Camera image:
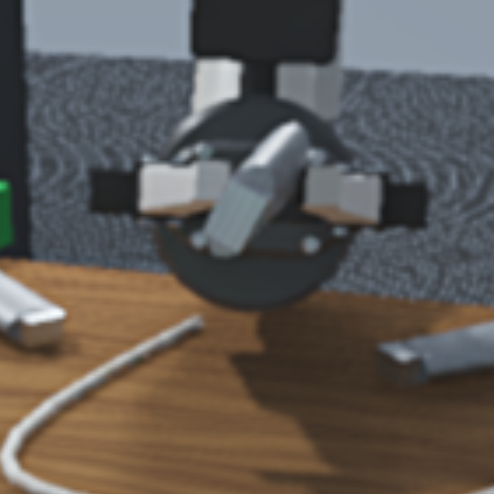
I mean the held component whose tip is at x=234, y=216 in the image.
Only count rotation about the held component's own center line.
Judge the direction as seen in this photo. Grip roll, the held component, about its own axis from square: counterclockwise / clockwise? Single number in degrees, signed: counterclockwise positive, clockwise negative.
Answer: -25.5
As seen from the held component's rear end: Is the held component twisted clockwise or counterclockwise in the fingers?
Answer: counterclockwise
